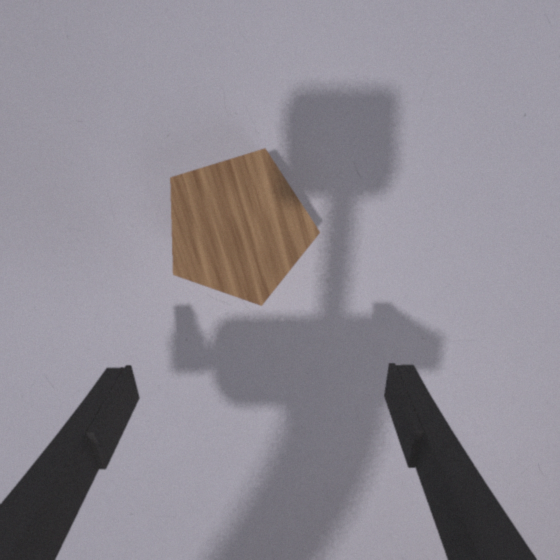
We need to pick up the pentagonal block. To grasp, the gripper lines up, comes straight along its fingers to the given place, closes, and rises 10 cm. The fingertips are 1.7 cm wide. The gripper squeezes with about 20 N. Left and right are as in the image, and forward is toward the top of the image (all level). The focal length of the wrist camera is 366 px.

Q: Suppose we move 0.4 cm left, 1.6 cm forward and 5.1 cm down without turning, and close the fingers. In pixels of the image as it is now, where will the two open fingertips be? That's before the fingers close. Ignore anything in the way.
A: [164, 307] and [353, 305]

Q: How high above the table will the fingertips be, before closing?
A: 1.3 cm

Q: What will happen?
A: It slips out as the fingers close.
